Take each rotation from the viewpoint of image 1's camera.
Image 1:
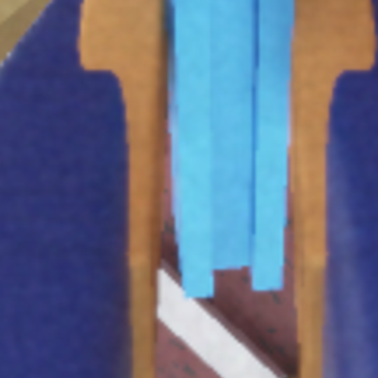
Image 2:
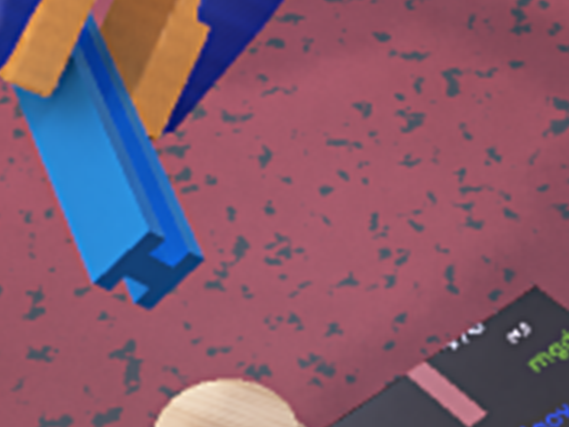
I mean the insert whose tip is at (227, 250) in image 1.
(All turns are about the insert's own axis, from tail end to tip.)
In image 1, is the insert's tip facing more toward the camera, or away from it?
away

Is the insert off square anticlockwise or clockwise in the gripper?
anticlockwise
